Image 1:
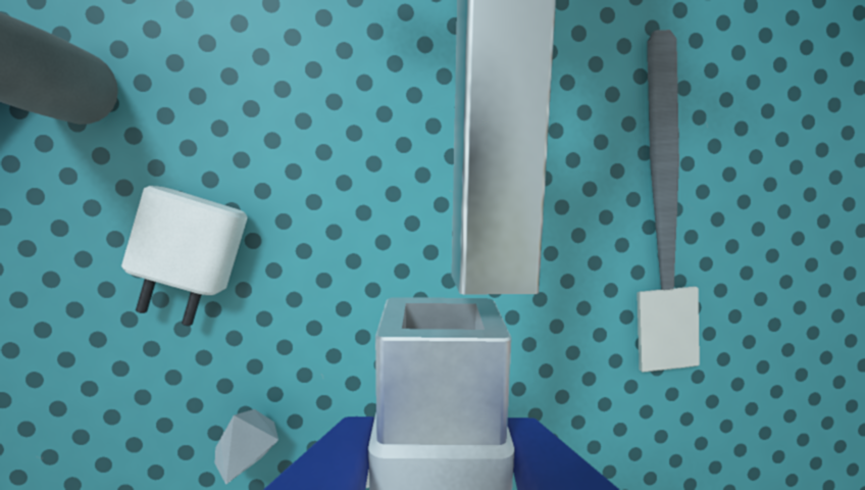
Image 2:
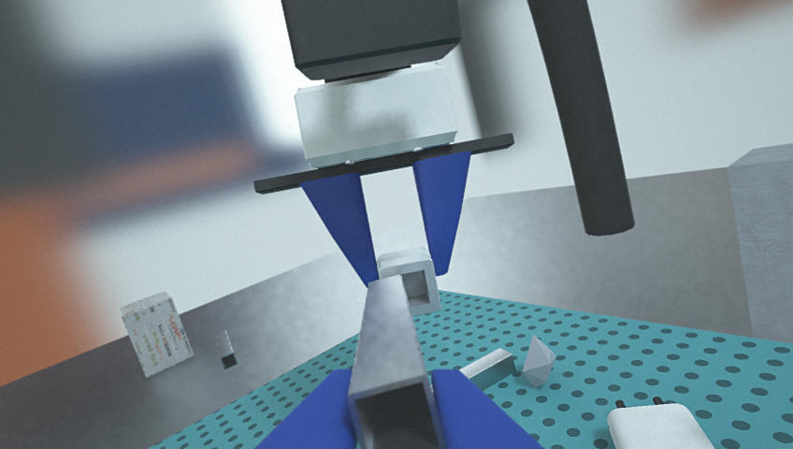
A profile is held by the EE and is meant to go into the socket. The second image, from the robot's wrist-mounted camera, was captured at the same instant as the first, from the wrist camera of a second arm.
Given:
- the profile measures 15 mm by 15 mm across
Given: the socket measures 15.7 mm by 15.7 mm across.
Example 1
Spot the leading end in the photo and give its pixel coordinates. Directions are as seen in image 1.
(492, 283)
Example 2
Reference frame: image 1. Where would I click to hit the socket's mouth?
(441, 315)
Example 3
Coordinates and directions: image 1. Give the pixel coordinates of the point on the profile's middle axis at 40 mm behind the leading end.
(500, 72)
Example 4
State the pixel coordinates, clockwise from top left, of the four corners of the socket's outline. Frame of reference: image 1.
(405, 303), (476, 303), (484, 329), (401, 328)
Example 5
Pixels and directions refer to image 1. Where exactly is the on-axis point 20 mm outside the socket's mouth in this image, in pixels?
(443, 218)
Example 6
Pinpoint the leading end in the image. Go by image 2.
(388, 294)
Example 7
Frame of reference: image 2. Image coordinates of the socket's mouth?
(410, 289)
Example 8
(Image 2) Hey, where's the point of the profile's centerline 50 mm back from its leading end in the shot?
(391, 329)
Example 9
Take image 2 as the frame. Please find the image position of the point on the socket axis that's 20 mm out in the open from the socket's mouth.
(413, 300)
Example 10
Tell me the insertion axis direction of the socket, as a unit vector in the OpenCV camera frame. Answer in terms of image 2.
[-0.03, -0.05, 1.00]
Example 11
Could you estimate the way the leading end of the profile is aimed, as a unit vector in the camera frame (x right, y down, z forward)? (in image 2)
[-0.03, -0.05, 1.00]
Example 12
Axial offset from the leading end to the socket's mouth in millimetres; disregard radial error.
7.3 mm
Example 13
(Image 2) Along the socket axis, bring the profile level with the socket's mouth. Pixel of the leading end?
(388, 291)
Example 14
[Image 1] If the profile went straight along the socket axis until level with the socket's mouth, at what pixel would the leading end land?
(490, 317)
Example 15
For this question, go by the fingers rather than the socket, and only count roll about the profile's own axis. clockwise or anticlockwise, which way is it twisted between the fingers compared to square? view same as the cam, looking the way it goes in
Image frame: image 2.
anticlockwise
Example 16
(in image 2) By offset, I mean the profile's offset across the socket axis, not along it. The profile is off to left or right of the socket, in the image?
Left
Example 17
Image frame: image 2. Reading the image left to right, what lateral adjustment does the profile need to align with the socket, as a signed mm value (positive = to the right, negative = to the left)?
+10.0 mm
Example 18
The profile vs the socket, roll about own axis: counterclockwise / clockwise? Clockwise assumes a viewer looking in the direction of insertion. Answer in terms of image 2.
counterclockwise
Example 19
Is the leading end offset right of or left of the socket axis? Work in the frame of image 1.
right
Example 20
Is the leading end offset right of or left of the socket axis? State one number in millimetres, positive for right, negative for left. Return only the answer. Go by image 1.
+10.0
